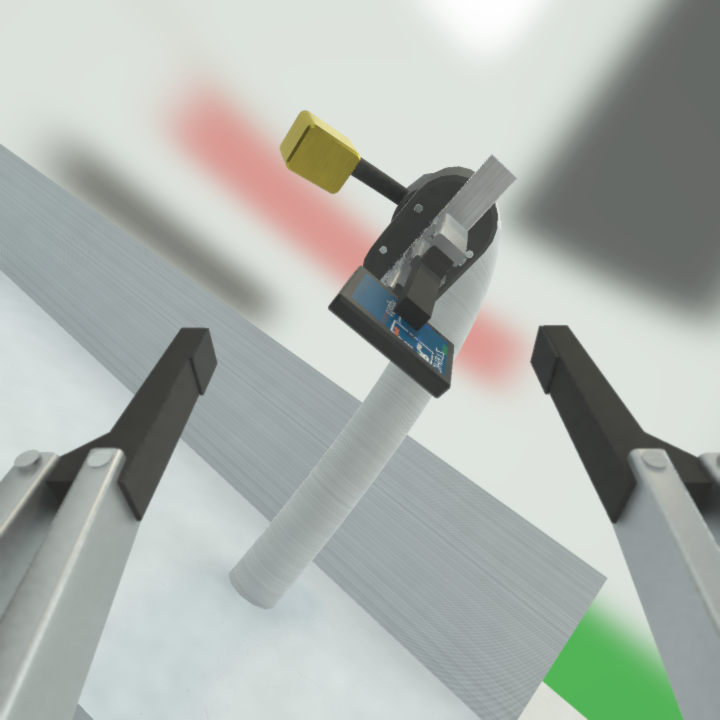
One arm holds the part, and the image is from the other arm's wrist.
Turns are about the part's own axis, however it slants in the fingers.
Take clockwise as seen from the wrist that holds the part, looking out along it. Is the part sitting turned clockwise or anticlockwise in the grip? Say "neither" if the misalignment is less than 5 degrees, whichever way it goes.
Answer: neither
